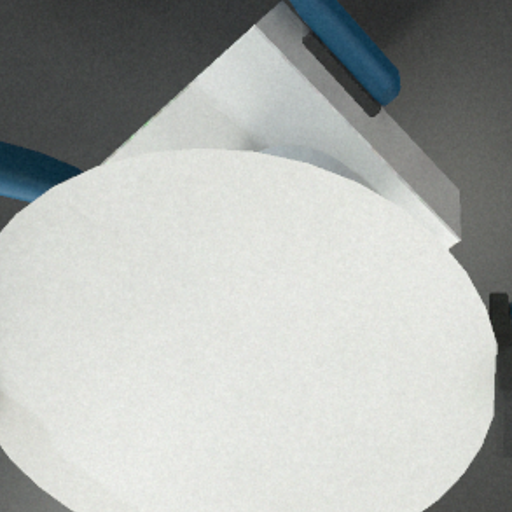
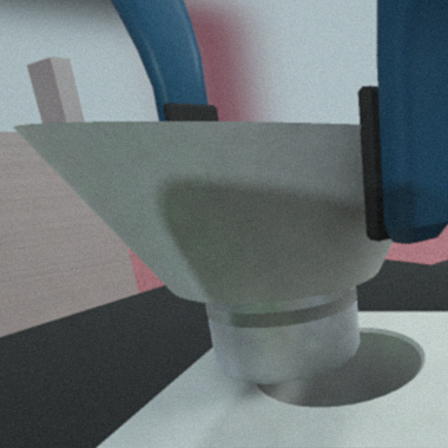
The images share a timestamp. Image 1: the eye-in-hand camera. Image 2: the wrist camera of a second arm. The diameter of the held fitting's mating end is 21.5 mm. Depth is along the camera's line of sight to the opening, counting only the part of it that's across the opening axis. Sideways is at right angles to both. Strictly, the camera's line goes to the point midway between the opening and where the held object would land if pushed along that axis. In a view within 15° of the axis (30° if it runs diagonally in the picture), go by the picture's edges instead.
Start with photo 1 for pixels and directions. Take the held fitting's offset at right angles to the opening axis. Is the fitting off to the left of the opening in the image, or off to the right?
It's off to the right.
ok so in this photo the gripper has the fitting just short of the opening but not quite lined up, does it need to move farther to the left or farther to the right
farther to the left
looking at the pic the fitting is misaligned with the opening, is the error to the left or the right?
to the right
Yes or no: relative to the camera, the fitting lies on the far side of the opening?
No
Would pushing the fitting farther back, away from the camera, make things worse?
No
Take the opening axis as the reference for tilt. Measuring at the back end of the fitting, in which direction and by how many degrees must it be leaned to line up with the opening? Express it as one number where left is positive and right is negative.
+2°
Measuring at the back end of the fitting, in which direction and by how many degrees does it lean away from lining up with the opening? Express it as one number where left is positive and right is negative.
-2°
